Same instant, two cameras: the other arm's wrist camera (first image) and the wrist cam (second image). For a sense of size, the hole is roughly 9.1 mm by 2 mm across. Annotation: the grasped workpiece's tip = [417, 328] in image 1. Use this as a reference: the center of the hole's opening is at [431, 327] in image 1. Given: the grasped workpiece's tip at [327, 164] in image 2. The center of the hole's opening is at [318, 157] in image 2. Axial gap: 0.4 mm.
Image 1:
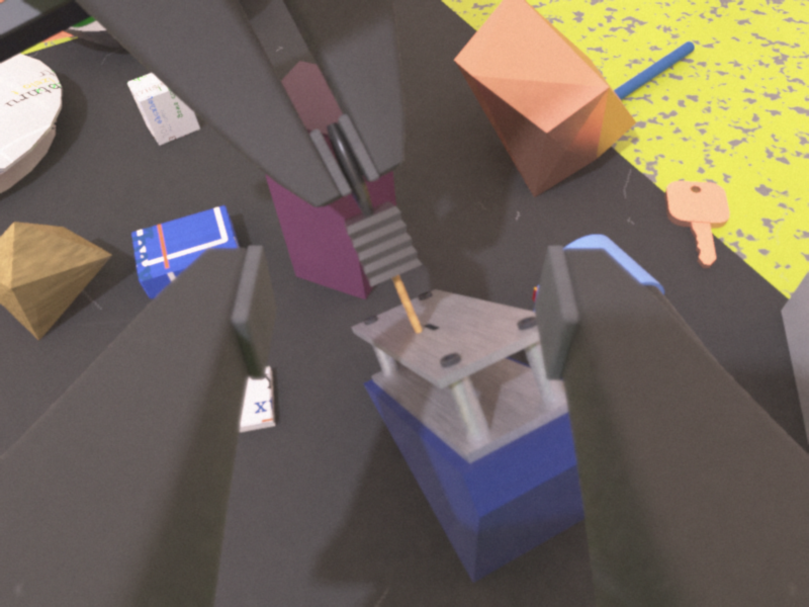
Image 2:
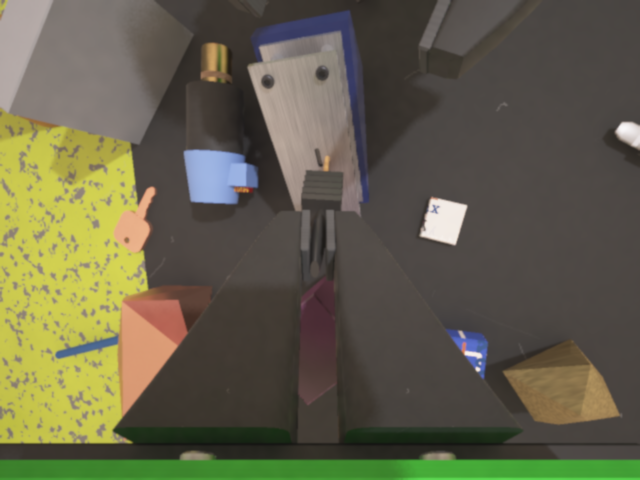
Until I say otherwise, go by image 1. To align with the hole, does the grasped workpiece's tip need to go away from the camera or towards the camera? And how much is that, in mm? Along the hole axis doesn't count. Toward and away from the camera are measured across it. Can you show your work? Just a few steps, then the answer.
Image 1: tip at [417, 328], hole at [431, 327]
Image 2: tip at [327, 164], hole at [318, 157]
Let g be the gap along the axis, d the offset away from image 1's camera, and s the offset to the right in image 1
s ≈ -3.6 mm
In image 1 it looks 1.0 mm out along the axis: 0.97 g + 0.25 d = 1.0
In image 2 it looks 2.0 mm out along the axis: 0.59 g + 0.81 d + 0.08 s = 2.0
Solving: g = 0.4 mm, d = 2.6 mm
So: Towards, 2.6 mm
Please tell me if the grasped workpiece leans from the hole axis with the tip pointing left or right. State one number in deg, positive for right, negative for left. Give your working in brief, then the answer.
Tip at [417, 328]
50 mm back along its center line: [340, 145]
If it were straight, that would be at [345, 143]
The difference has a component of 5.6 px left
At about 4.12 px/mm, that's 5.6 / 4.12 = 1.4 mm
Its back end leans asin(1.4 / 50) = 2° that way, so its tip points right
So: 2
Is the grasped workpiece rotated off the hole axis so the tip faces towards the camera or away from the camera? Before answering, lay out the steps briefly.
If it were straight, the grasped workpiece would be seen about 76° from end-on
It's seen about 72° from end-on
Its back end leans 76 - 72 = 4° towards the camera, so its tip points away from the camera
So: Away
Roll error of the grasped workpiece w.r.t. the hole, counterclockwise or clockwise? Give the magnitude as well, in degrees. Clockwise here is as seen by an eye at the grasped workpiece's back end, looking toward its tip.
Clockwise, 11°
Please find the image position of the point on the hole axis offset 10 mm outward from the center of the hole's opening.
[417, 291]
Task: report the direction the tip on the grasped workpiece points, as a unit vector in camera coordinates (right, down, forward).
[0.38, 0.89, 0.27]
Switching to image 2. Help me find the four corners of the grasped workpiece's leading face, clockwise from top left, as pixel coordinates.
[325, 155], [329, 156], [328, 173], [324, 173]
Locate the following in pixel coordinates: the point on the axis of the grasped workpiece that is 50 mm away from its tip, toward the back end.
[316, 256]
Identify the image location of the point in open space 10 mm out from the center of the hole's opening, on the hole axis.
[315, 173]
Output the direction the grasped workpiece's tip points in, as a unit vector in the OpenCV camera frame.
[0.08, -0.71, 0.70]
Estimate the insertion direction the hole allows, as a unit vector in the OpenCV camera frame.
[0.12, -0.75, 0.65]
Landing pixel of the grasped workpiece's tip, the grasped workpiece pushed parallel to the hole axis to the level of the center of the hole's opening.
[327, 164]
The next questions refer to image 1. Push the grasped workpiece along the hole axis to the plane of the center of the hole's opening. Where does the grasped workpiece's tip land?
[417, 329]
